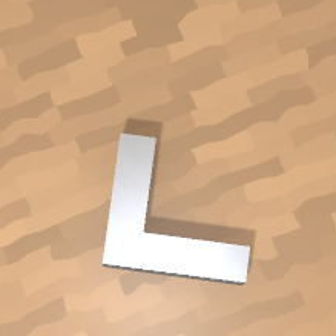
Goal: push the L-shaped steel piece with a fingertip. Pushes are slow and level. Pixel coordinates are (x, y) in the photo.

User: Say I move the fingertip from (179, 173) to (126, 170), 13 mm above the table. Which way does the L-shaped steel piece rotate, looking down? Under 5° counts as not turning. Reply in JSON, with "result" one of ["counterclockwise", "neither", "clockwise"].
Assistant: {"result": "counterclockwise"}
